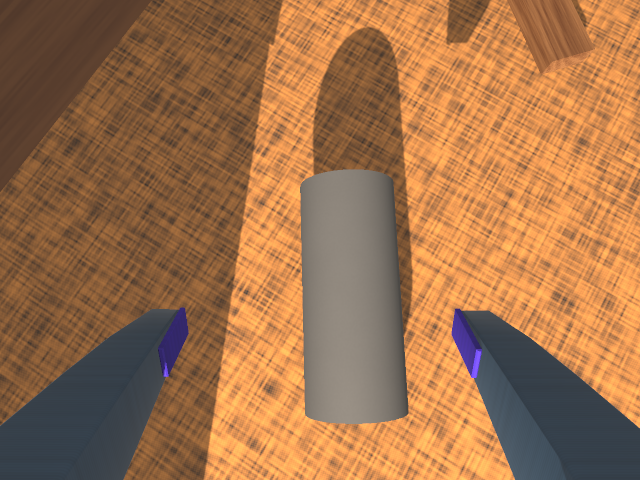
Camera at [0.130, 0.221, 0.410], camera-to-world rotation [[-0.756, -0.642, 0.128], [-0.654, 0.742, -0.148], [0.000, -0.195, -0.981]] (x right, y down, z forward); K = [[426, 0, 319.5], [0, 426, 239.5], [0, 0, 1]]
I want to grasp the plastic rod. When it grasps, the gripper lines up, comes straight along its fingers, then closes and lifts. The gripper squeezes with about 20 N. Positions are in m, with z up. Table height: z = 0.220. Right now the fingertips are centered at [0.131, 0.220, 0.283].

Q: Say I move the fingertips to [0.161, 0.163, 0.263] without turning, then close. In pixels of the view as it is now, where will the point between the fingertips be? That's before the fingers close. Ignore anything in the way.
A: [358, 147]

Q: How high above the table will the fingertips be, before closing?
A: 0.043 m

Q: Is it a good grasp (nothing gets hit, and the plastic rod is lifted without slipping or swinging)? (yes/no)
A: no
